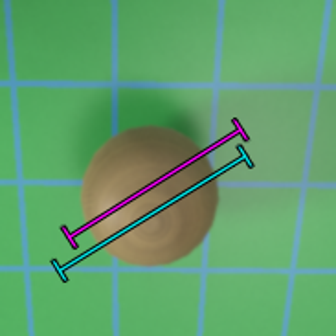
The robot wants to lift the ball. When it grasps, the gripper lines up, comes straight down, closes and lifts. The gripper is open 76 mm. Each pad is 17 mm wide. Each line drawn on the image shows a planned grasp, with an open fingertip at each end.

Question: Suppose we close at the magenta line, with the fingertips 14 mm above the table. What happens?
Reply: It's held firmly, and lifts cleanly.
